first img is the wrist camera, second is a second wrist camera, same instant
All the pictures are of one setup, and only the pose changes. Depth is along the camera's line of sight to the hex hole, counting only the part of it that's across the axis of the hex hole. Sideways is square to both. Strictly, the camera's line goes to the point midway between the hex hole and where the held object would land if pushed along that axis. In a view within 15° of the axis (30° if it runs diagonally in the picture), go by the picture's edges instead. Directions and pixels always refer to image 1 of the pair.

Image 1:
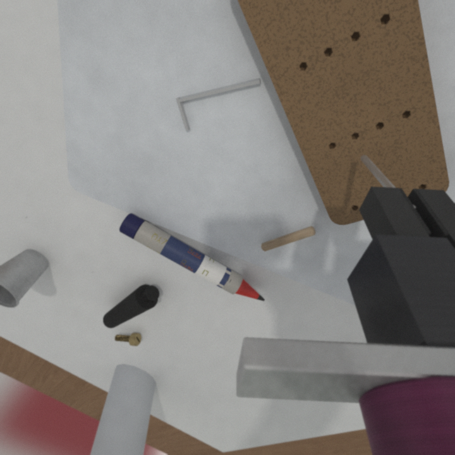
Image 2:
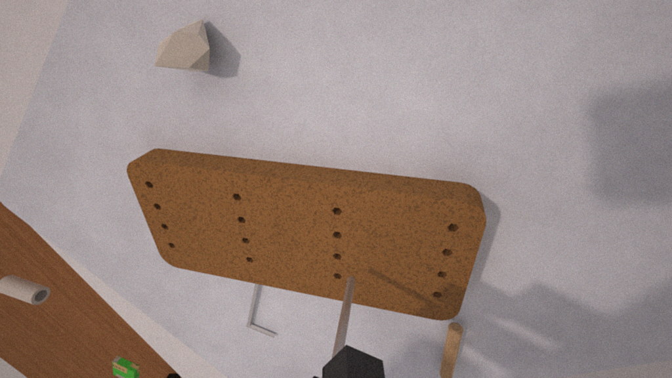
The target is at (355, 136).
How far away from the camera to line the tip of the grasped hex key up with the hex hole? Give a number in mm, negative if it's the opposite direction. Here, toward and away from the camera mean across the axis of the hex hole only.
-8.4
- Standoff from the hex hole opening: 10.7 mm

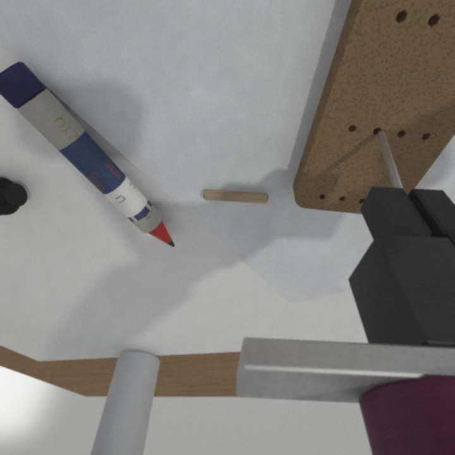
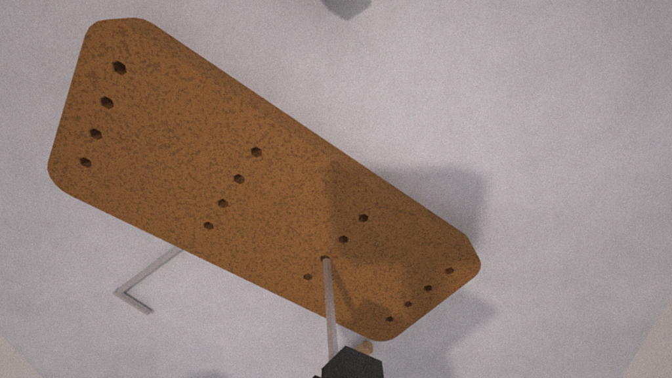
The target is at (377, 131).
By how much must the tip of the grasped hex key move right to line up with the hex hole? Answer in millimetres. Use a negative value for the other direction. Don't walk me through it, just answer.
-0.8
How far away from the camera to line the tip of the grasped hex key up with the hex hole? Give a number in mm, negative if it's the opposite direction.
-0.9
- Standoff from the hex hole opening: 1.6 mm

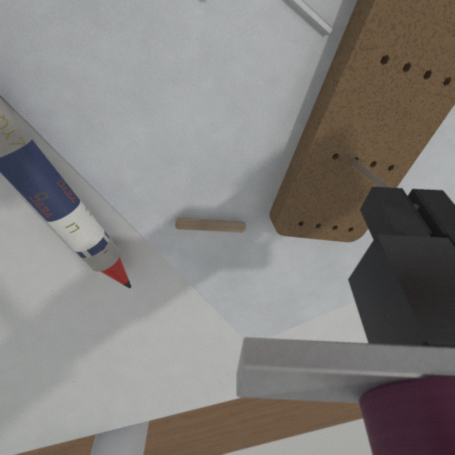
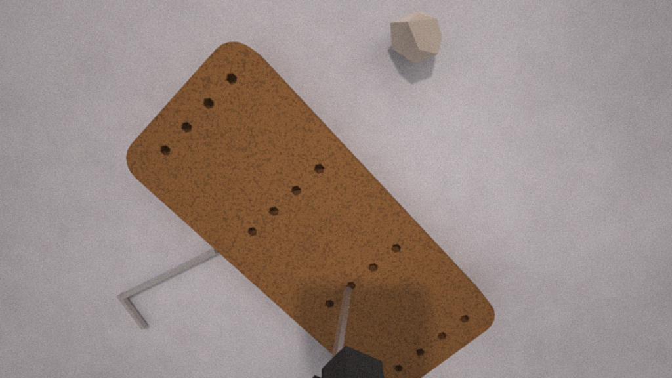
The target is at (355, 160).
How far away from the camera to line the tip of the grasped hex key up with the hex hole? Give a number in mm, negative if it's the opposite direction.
1.6
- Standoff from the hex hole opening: 0.3 mm
